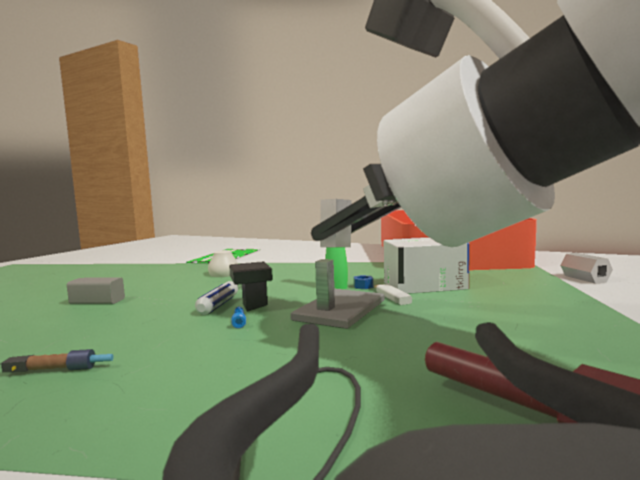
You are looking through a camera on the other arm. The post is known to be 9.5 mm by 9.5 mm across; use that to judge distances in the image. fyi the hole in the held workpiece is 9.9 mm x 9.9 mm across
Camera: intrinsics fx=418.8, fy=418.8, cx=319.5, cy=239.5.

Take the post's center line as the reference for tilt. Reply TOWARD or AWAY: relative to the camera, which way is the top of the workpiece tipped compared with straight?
AWAY

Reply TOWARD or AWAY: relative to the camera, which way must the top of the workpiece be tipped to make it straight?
TOWARD

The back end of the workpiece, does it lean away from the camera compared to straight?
Yes

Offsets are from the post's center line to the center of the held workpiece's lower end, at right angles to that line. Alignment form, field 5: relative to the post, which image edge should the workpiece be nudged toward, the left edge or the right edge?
Left edge

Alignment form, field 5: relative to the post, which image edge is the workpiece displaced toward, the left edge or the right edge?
Right edge

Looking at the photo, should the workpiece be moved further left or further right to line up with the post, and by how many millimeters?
Further left, 7 mm

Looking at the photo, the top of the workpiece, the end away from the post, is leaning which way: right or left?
right

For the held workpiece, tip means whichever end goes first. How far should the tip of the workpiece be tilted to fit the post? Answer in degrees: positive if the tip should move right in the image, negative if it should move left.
+2.6°

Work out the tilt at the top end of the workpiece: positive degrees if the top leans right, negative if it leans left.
+2.6°
